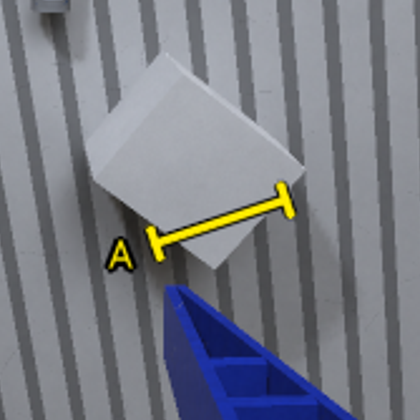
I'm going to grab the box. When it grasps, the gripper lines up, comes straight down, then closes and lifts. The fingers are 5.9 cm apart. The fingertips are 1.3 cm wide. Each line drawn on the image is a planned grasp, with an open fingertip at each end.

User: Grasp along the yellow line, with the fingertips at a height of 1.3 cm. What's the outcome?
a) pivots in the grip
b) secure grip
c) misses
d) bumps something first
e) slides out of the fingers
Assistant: e
